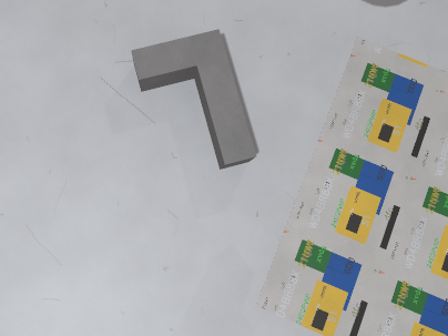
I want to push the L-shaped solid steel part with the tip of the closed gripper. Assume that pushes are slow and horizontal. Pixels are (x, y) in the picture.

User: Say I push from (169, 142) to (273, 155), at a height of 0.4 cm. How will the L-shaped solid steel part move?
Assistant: It slides, and turns counterclockwise by about 40° (seen from above).
